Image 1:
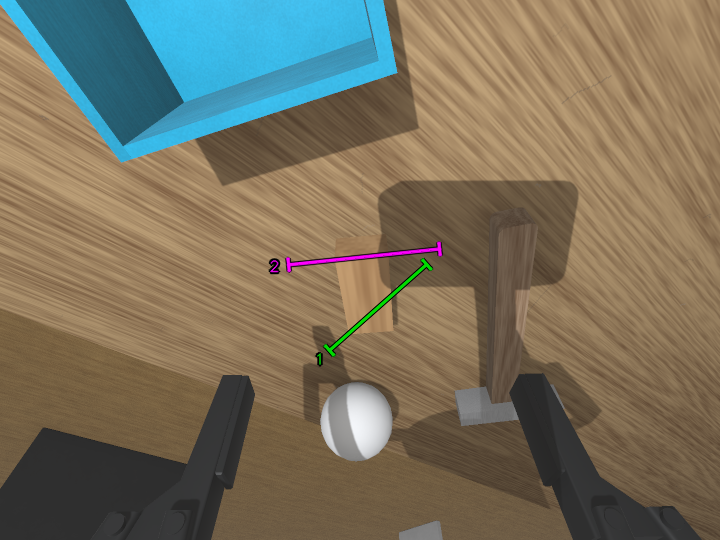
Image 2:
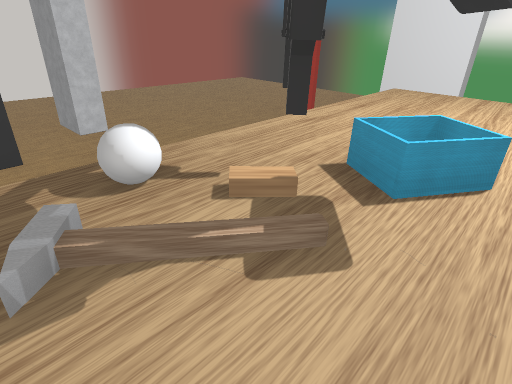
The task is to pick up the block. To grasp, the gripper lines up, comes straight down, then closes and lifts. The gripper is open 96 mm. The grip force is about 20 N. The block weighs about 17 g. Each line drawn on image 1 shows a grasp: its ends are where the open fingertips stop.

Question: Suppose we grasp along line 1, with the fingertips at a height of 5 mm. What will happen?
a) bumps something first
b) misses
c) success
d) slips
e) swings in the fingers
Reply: d

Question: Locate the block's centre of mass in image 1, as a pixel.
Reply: (366, 287)
